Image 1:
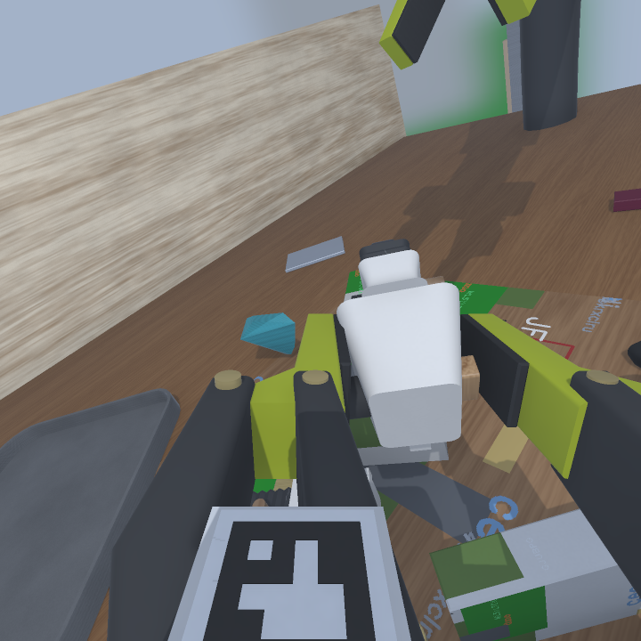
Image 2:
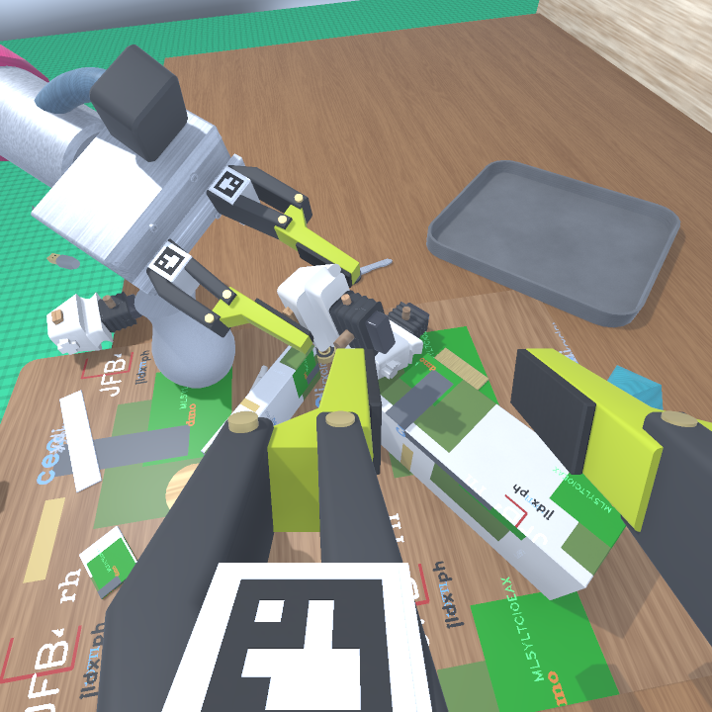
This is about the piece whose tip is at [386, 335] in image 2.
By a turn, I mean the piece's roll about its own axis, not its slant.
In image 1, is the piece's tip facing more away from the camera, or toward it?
away
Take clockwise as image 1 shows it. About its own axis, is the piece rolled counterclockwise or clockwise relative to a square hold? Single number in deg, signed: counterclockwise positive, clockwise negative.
14
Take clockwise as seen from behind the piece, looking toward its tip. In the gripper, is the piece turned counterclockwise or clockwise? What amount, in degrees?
counterclockwise, 14°
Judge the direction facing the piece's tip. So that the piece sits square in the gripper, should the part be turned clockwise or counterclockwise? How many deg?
counterclockwise, 14°
